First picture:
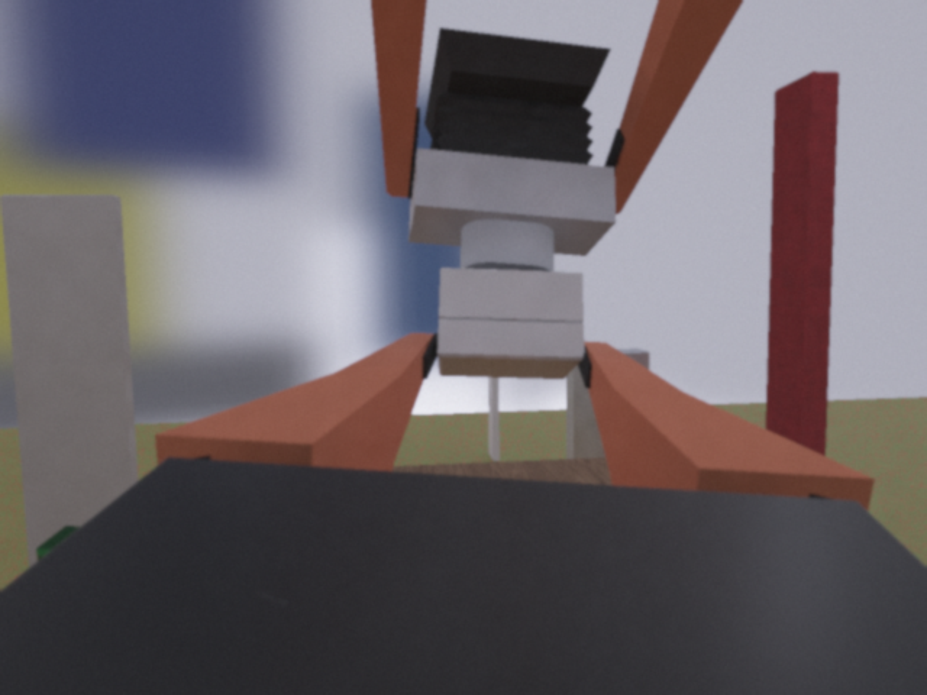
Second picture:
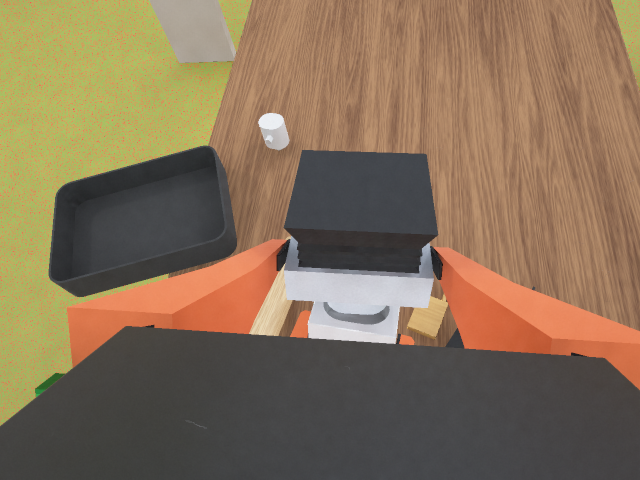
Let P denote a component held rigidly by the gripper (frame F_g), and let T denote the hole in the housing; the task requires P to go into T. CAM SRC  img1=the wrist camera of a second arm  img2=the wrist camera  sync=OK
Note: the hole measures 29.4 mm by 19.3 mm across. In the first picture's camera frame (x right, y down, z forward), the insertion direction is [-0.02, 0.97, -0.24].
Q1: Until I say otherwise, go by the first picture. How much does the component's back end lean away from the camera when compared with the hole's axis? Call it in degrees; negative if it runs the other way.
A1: 0
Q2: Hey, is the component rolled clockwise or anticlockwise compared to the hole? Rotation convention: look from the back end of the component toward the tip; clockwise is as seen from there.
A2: anticlockwise
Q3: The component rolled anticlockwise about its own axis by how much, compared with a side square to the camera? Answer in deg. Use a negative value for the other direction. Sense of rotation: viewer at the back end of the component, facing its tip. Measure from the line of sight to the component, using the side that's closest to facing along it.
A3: 12
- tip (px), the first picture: [507, 273]
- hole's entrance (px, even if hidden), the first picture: [507, 286]
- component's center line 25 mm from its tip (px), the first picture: [507, 193]
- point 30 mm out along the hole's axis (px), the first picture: [507, 190]
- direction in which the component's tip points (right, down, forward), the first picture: [-0.02, 0.97, -0.24]
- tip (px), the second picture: [356, 299]
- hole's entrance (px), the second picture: [356, 305]
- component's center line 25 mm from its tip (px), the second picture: [358, 258]
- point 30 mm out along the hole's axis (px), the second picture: [358, 256]
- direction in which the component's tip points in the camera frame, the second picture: [0.02, 0.75, 0.66]
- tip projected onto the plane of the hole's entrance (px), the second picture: [356, 305]
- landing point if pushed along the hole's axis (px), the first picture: [507, 286]
